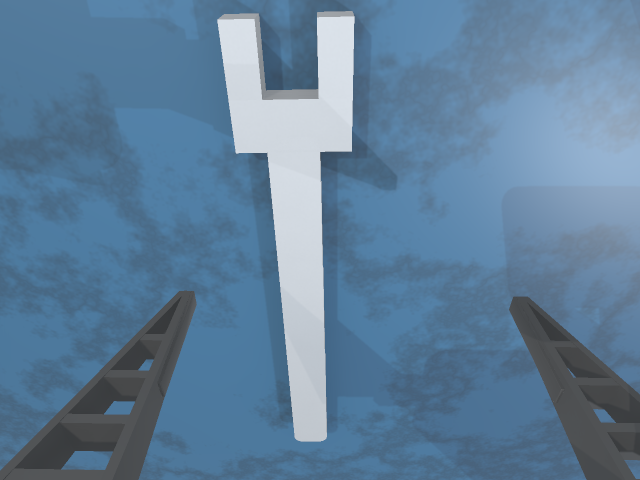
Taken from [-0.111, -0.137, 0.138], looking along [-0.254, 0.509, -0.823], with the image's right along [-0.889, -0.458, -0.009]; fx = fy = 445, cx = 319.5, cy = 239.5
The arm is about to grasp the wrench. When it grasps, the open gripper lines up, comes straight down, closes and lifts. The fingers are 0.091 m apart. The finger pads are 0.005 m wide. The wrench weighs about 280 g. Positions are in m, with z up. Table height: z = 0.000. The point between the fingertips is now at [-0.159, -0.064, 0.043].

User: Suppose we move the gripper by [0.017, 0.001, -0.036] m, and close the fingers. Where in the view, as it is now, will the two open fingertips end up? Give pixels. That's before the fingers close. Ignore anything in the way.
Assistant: [172, 211] and [435, 215]

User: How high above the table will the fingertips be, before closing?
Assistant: 0.006 m

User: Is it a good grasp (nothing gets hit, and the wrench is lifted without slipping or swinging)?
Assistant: Yes.

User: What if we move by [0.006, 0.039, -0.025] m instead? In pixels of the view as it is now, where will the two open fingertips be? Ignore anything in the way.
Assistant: [164, 317] and [406, 321]

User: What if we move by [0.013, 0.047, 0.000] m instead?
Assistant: [114, 377] and [386, 381]

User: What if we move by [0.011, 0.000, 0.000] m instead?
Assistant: [158, 284] and [480, 289]

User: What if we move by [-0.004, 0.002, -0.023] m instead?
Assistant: [222, 259] and [492, 263]

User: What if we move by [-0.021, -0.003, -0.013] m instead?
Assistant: [270, 284] and [553, 289]
